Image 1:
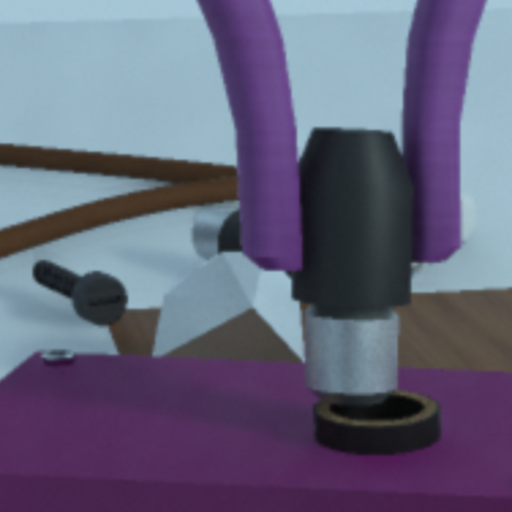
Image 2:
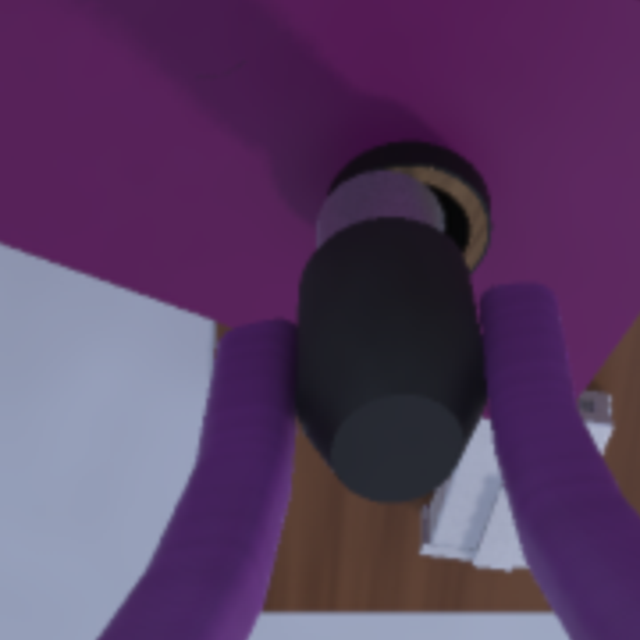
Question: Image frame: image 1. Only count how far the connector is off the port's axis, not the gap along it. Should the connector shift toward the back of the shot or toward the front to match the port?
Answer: Toward the front
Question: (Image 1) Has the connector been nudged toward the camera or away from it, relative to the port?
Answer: Away from it
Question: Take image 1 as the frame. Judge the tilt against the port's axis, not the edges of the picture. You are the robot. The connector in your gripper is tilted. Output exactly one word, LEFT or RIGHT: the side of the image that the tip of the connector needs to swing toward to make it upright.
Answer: RIGHT
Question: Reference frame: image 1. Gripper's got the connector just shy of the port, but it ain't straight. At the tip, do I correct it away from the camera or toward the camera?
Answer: Away
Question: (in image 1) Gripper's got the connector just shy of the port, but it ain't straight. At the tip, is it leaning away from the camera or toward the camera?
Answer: Toward
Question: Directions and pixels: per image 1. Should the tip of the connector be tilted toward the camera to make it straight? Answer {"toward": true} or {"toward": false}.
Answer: {"toward": false}
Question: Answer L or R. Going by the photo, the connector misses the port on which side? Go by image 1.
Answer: L
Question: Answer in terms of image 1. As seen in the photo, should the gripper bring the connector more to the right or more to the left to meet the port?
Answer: It should bring it more to the right.
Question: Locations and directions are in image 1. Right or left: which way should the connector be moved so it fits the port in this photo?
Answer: right
